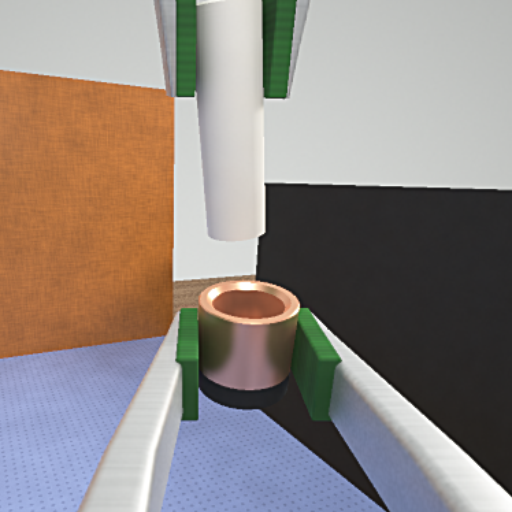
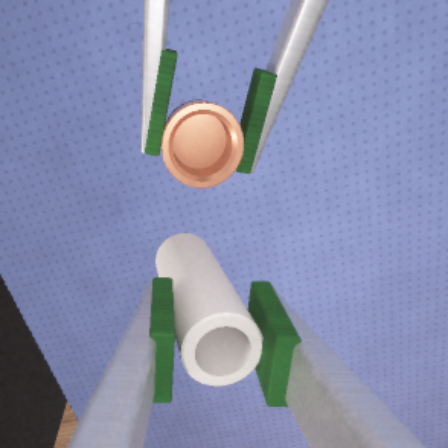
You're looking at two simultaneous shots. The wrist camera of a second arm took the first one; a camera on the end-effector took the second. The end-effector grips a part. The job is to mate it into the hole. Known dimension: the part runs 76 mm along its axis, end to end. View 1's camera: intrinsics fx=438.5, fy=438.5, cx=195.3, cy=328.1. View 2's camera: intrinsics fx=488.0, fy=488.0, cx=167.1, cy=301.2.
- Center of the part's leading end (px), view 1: [236, 231]
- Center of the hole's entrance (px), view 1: [248, 299]
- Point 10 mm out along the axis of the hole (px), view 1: [251, 270]
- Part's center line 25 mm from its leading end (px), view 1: [233, 168]
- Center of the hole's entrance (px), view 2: [202, 146]
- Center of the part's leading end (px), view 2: [183, 260]
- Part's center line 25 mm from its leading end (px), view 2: [193, 282]
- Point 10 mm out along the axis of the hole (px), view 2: [204, 149]
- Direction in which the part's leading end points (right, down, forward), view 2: [-0.11, -0.41, 0.90]
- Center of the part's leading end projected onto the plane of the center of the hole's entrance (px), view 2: [182, 253]
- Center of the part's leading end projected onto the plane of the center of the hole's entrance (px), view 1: [234, 253]
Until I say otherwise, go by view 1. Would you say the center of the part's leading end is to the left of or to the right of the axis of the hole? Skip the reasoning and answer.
Left
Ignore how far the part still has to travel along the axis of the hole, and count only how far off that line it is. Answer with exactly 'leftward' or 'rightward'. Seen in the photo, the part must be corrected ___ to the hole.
rightward
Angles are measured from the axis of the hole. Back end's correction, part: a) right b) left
a
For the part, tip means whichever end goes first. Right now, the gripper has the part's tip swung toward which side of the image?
Right
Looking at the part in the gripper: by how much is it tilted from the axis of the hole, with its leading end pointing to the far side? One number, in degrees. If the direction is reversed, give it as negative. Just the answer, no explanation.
1
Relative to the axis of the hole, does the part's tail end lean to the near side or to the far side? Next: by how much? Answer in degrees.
1° to the near side
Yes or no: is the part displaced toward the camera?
No
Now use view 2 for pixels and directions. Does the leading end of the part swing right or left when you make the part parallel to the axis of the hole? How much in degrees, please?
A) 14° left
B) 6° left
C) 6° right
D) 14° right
C
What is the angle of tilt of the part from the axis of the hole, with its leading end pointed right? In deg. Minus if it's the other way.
-6
